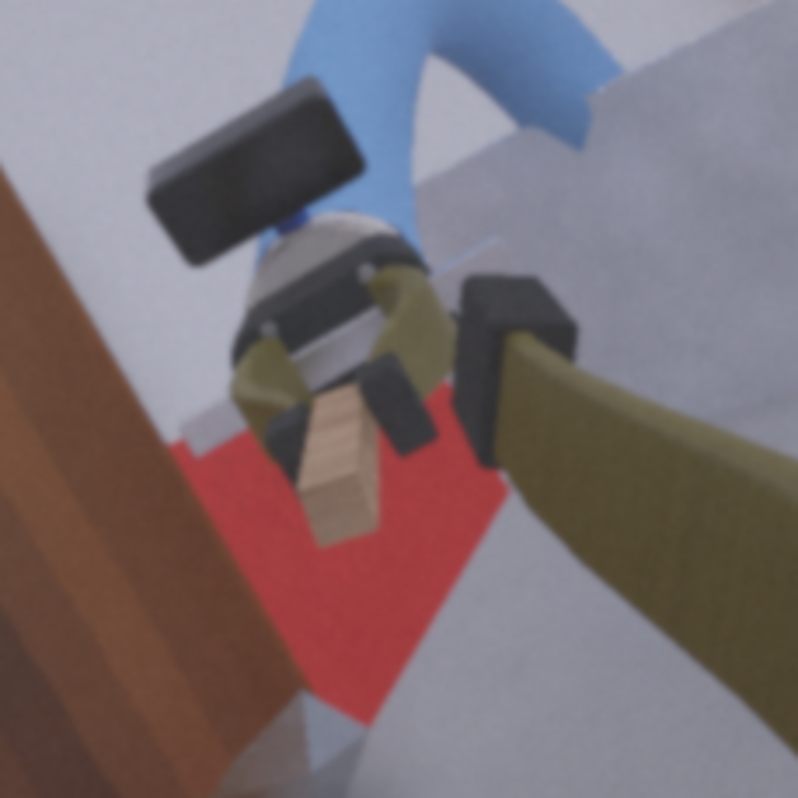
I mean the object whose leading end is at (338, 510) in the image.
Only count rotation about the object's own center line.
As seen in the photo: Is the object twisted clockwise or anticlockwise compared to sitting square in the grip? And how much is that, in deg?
clockwise, 11°
